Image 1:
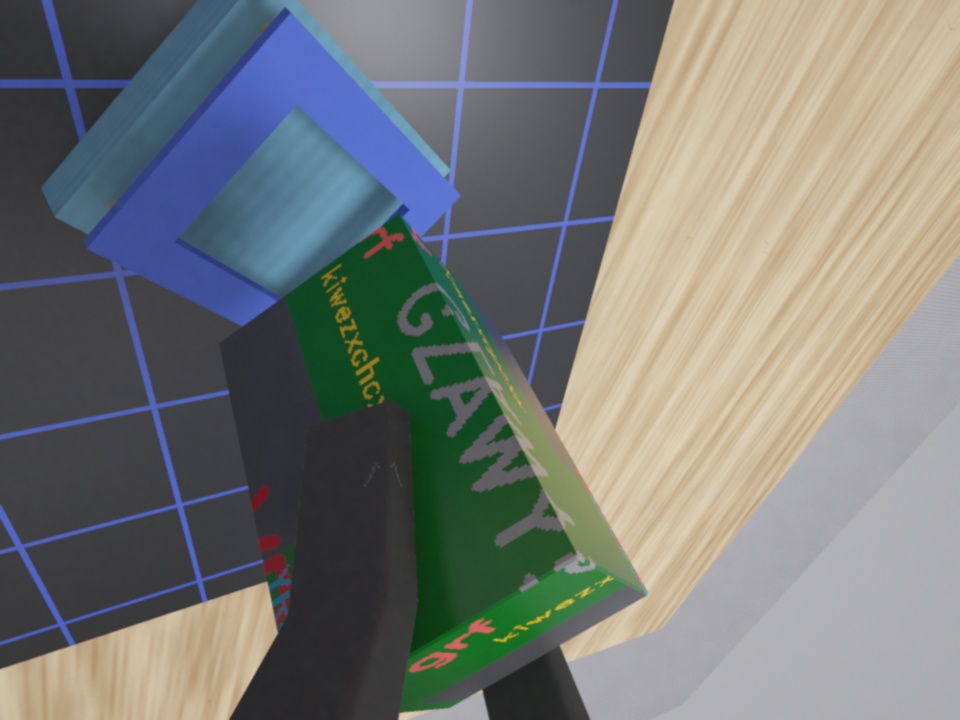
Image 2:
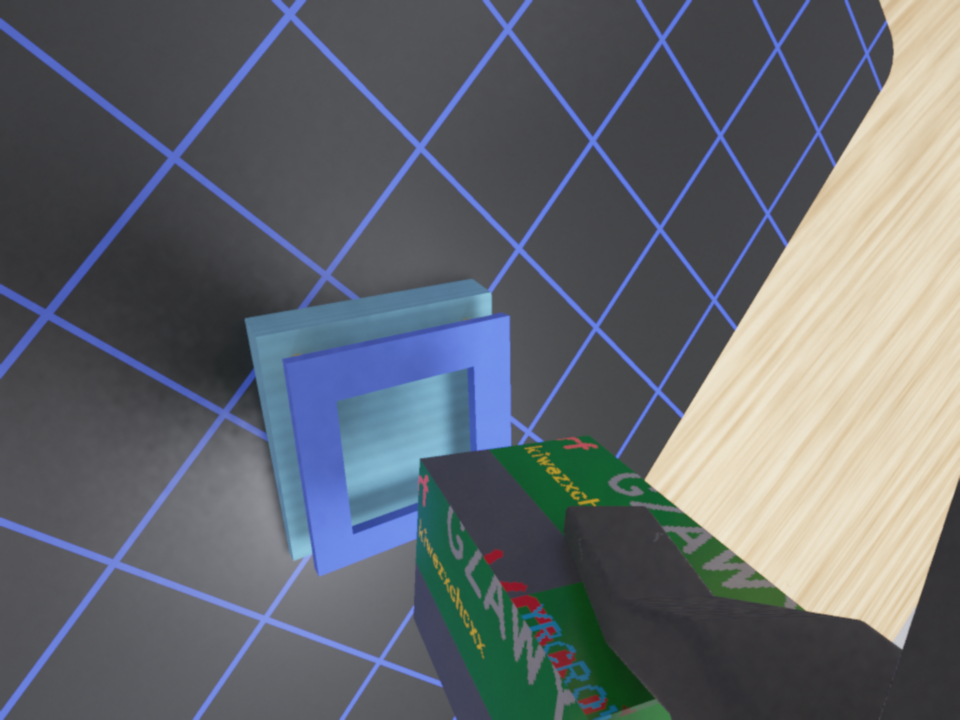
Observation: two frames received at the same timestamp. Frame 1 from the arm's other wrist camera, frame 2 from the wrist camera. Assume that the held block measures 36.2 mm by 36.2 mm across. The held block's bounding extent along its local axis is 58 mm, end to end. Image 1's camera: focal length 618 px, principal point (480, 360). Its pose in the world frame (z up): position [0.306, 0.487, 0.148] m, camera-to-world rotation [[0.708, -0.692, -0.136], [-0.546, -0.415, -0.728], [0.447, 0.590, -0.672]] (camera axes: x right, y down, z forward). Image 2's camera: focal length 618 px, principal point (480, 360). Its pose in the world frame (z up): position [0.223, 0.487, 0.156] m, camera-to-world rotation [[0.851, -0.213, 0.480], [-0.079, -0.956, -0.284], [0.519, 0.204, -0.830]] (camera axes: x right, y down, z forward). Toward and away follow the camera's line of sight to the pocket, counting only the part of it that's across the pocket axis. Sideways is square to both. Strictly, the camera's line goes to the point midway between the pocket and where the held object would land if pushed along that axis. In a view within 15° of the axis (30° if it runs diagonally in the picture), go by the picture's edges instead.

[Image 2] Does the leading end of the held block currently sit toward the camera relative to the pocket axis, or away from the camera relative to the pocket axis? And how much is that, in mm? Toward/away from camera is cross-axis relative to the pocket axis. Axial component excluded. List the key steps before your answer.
Image 2: tip at (501, 525), pocket at (414, 449)
Image 1: tip at (370, 330), pocket at (302, 224)
Let g be the gap along the axis, d the offset away from image 2's camera, and s the offset downward in image 2
s ≈ -0.8 mm
In image 2 it looks 23.5 mm out along the axis: 0.6 g + 0.8 d = 23.5
In image 1 it looks -0.2 mm across the axis (right is positive): 0.81 d - 0.58 s = -0.2
Solving: g = 40.3 mm, d = -0.8 mm
Answer: Toward, 0.8 mm

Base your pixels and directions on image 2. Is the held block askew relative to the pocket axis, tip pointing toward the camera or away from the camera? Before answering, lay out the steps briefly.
If it were straight, the held block would be seen about 47° from end-on
It's seen about 43° from end-on
Its rear end leans 47 - 43 = 4° toward the camera, so its tip points away from the camera
Answer: Away

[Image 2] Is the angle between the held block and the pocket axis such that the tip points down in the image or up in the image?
Up

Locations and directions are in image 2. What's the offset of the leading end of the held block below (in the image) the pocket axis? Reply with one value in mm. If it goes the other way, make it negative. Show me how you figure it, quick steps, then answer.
Tip at (501, 525), pocket at (414, 449)
Gap along the axis ≈ 40.1 mm
Pushed straight in, it lands at (414, 445)
Its miss has a component of 3.2 px up in the image
Scale that way ≈ 3.97 px/mm
Offset = 3.2 / 3.97 = 0.8 mm
Answer: -0.8

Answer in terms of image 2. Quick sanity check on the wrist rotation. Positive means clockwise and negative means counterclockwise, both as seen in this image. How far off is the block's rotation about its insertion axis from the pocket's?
6°
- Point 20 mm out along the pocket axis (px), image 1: (334, 273)
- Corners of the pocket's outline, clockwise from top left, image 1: (296, 104), (409, 209), (306, 317), (174, 242)
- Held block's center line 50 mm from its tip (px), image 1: (474, 588)
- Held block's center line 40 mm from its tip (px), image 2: (613, 676)
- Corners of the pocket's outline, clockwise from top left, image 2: (336, 401), (474, 366), (478, 488), (352, 534)
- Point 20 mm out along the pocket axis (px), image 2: (452, 484)
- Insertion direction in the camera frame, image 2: [-0.52, -0.30, 0.80]
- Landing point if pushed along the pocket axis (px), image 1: (299, 221)

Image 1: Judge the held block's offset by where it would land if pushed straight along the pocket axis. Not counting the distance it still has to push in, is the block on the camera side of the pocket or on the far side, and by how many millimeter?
On the camera side, 1.1 mm.

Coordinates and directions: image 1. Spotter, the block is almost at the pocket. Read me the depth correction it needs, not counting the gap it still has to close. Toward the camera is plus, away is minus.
-1.1 mm

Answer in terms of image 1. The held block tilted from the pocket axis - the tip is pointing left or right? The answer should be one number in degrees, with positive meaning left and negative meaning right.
-8

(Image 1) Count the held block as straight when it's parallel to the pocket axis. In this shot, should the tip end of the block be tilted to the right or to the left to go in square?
It should be tilted to the left.
